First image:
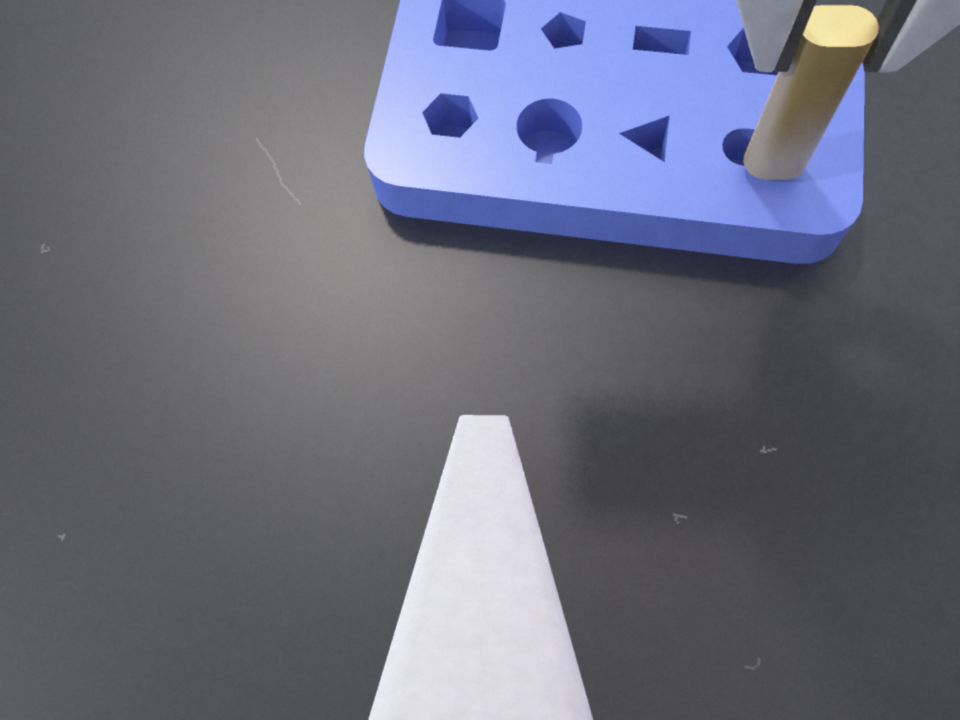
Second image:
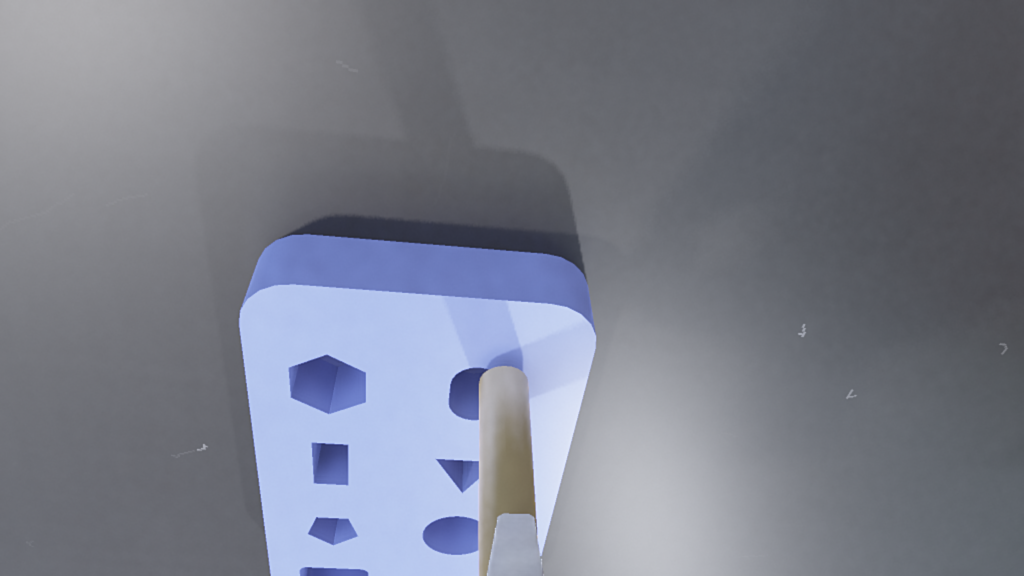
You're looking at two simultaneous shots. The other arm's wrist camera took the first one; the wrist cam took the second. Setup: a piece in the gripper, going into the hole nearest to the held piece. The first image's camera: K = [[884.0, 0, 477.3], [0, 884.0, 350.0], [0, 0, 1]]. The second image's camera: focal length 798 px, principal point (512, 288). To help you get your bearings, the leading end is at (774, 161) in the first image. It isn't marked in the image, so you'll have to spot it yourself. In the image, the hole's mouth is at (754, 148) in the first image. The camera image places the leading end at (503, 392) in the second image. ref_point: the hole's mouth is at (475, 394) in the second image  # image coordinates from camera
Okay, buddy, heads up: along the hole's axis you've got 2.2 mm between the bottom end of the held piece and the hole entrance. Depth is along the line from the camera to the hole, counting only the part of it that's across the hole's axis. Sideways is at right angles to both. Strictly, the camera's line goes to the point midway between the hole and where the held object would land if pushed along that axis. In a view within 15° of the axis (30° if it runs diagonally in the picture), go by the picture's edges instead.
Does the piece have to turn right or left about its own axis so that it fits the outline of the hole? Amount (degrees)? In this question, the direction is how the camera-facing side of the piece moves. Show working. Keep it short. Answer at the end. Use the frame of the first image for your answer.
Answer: Across its leading end, its midline runs from (744, 161) to (805, 162)
Matched to the hole, that would run from (744, 158) to (805, 165)
So it's rolled about 7° right
Answer: 7° left
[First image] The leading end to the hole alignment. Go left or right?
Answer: Left
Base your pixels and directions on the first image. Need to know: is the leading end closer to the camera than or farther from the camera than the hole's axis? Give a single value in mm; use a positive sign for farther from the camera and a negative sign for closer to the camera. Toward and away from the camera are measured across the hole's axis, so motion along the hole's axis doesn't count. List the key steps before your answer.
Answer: The first image: leading end at (774, 161), hole at (754, 148)
The second image: leading end at (503, 392), hole at (475, 394)
Let g be the gap along the axis, d the offset away from the first image's camera, and s the offset to the right in the first image
s ≈ 4.4 mm
In the first image it looks -1.2 mm out along the axis: 0.59 g + 0.81 d - 0.02 s = -1.2
In the second image it looks -0.4 mm out along the axis: 0.73 g - 0.25 d - 0.63 s = -0.4
Solving: g = 2.2 mm, d = -3.0 mm
Answer: -3.0
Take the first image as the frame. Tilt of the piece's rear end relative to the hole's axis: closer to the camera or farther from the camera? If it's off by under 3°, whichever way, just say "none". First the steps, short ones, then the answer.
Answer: If it were straight, the piece would be seen about 36° from end-on
It's seen about 36° from end-on
Its rear end leans 36 - 36 = 0°
Answer: none
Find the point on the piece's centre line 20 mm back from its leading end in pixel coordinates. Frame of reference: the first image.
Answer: (806, 94)
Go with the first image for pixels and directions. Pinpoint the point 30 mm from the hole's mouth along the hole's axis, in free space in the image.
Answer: (800, 40)
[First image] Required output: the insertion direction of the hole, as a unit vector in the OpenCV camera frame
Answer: [0.05, 0.36, 0.93]
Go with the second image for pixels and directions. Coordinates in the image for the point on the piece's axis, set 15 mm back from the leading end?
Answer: (506, 471)
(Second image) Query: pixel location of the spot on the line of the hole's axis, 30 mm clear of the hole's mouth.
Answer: (474, 565)
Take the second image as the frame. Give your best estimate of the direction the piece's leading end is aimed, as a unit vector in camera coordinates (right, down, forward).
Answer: [-0.03, -0.64, 0.77]
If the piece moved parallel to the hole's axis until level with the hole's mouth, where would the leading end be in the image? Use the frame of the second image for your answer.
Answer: (503, 381)
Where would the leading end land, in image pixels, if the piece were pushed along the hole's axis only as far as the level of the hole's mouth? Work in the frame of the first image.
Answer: (771, 168)
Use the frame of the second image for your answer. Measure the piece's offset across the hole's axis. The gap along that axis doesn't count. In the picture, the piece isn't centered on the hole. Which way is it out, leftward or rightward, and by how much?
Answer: Rightward, 4.4 mm
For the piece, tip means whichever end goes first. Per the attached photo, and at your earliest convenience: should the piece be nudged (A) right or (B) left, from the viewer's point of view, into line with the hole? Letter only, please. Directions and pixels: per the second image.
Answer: B
